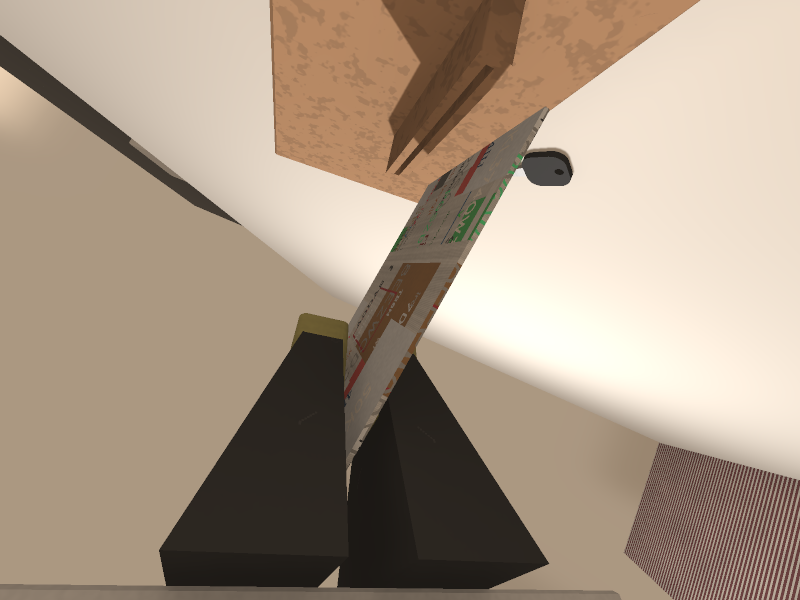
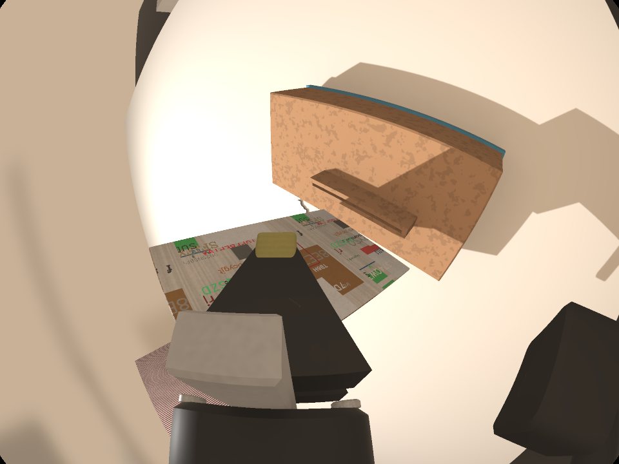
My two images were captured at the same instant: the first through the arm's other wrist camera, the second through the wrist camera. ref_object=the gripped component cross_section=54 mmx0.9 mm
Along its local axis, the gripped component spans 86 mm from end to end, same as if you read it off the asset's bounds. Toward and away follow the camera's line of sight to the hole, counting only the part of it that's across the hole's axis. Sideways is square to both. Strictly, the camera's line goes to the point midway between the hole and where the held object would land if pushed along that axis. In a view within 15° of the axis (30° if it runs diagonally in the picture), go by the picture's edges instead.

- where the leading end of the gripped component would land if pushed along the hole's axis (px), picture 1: (477, 120)
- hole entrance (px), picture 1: (429, 136)
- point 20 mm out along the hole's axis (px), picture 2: (329, 224)
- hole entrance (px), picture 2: (353, 205)
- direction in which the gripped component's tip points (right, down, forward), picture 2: [0.72, -0.20, 0.66]
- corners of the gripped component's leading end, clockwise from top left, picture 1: (430, 183), (540, 108), (544, 112), (432, 185)
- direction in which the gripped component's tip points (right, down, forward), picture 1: [0.49, -0.87, 0.04]
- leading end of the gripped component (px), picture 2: (363, 236)
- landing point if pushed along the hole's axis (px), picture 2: (372, 227)
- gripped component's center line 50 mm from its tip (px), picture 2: (275, 269)
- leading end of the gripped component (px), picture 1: (469, 158)
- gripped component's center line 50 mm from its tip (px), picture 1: (356, 357)
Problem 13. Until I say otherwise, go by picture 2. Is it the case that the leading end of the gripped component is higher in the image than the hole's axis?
no
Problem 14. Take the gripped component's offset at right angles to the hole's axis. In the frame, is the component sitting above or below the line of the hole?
Below
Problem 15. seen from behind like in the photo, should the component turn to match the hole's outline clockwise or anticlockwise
clockwise
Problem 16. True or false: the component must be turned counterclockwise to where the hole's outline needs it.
False
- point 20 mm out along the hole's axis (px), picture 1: (413, 211)
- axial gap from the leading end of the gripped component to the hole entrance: 9 mm
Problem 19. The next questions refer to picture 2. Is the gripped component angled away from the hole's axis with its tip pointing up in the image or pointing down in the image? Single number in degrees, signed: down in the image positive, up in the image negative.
+14
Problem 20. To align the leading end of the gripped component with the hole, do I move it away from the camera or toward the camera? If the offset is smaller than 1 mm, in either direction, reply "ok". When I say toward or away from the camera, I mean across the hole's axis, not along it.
ok
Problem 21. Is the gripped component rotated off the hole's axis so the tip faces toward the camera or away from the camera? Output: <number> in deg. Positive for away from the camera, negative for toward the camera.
+10
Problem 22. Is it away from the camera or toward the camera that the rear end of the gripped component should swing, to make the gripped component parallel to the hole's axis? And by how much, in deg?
away, 10 degrees
